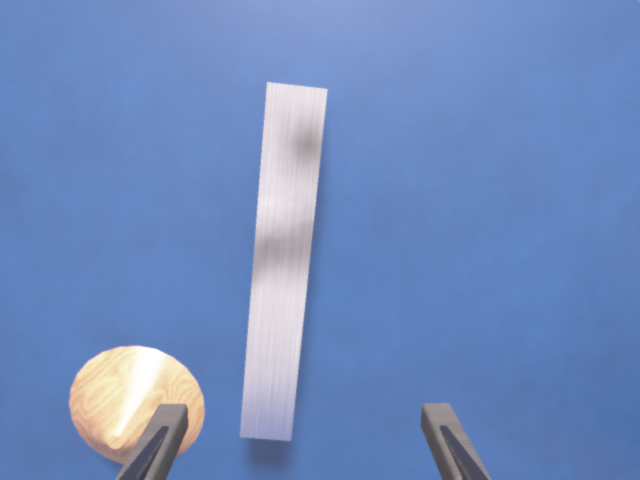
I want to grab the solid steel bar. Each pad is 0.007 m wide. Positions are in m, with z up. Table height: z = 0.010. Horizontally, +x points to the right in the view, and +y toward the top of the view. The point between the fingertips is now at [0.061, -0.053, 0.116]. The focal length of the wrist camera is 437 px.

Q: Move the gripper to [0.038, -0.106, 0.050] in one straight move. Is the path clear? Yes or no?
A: Yes

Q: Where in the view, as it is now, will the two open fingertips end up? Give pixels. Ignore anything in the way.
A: [184, 431] and [339, 431]

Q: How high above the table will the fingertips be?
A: 0.040 m

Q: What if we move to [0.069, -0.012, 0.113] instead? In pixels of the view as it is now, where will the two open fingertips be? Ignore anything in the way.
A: [209, 296] and [450, 297]

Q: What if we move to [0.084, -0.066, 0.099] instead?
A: [261, 417] and [466, 417]

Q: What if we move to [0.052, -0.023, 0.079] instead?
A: [186, 295] and [380, 297]

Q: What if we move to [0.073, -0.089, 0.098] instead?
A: [236, 470] and [434, 469]
